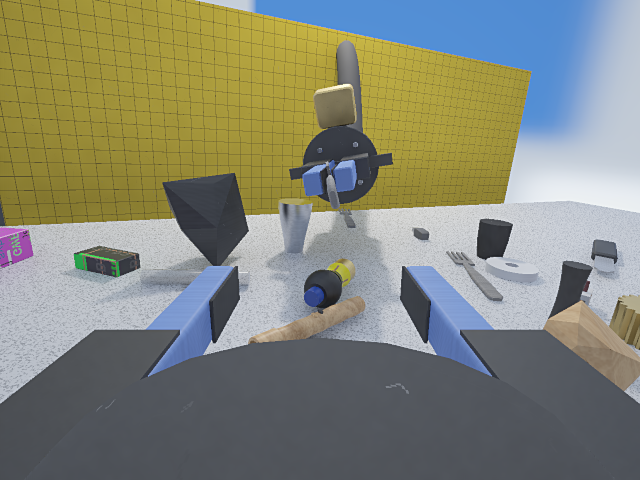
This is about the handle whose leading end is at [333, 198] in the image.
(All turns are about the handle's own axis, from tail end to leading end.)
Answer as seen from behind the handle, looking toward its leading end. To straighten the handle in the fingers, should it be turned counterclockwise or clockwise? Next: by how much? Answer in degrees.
Counterclockwise, 4.5°
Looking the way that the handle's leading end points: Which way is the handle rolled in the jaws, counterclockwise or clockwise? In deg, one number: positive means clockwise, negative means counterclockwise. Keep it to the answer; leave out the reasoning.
4.5
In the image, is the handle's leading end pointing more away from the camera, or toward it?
Toward
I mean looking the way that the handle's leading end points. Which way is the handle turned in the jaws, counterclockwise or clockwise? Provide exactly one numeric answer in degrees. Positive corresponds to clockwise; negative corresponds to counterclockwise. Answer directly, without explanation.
4.5
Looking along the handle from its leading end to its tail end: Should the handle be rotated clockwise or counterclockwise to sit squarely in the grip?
Clockwise
